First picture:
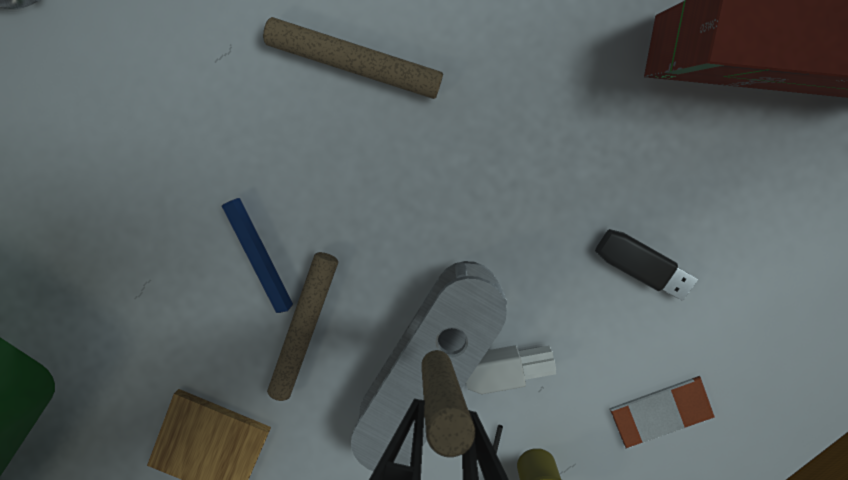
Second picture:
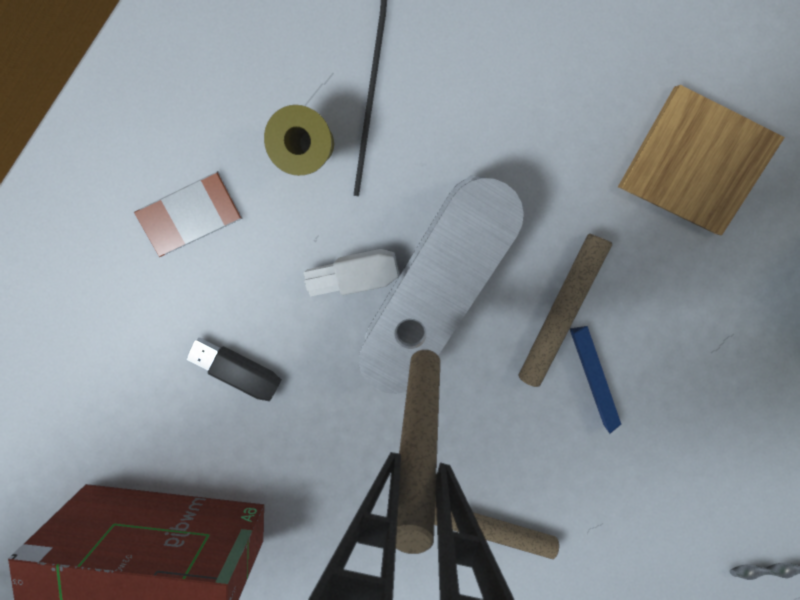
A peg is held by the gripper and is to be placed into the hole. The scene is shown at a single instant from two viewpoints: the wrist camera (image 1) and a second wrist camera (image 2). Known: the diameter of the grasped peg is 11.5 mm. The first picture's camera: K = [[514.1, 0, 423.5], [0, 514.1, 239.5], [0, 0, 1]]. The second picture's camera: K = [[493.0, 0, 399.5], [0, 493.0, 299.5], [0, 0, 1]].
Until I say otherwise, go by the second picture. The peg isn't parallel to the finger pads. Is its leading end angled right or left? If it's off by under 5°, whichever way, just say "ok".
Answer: ok
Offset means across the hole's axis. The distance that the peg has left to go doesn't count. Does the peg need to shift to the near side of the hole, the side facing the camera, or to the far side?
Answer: near
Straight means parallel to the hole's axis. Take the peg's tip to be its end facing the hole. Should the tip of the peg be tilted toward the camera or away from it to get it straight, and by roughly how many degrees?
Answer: Away from the camera, 15°
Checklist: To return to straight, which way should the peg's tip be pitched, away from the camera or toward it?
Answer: The tip should be pitched 15° away from the camera.
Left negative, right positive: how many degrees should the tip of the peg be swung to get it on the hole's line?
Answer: -3°
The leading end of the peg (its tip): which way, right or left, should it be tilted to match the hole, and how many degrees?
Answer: Left, 3°
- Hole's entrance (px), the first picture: (451, 342)
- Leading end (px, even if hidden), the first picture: (436, 365)
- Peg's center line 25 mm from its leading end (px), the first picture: (439, 381)
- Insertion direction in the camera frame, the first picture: [0.03, -0.22, 0.97]
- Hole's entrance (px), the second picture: (410, 333)
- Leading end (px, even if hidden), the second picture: (425, 360)
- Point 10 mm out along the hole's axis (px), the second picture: (409, 342)
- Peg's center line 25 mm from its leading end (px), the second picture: (421, 405)
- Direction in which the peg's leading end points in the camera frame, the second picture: [0.09, -0.50, 0.86]
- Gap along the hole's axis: 25 mm
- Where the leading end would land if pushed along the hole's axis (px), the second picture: (425, 338)
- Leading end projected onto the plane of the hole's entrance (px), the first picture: (436, 338)
